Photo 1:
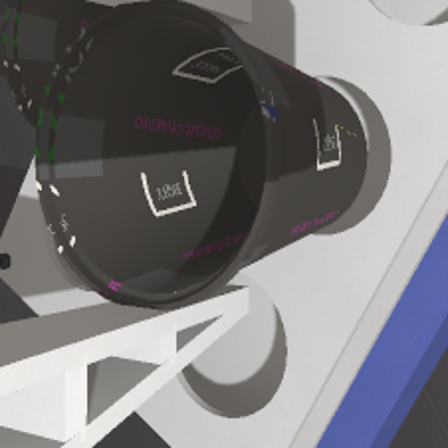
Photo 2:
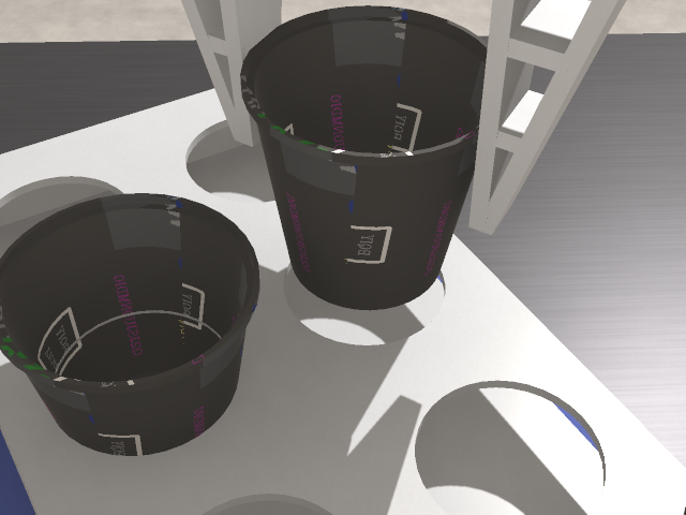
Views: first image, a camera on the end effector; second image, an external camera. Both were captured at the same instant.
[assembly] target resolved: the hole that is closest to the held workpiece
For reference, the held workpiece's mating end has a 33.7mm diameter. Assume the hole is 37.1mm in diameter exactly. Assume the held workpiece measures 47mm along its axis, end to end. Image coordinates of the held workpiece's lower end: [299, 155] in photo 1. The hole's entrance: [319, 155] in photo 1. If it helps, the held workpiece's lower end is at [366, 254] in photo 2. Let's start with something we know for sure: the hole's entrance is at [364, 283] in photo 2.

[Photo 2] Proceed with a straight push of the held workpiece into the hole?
Yes. It's lined up and straight, so slide it straight in.
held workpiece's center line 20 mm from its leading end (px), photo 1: [244, 154]
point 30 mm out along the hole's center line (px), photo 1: [240, 155]
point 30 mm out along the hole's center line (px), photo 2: [369, 182]
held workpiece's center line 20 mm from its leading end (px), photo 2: [369, 185]
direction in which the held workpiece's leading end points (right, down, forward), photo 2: [-0.02, 0.71, 0.70]
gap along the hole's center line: 9.1 mm
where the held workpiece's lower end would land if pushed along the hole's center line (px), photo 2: [364, 283]
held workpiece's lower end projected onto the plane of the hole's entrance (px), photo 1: [320, 155]
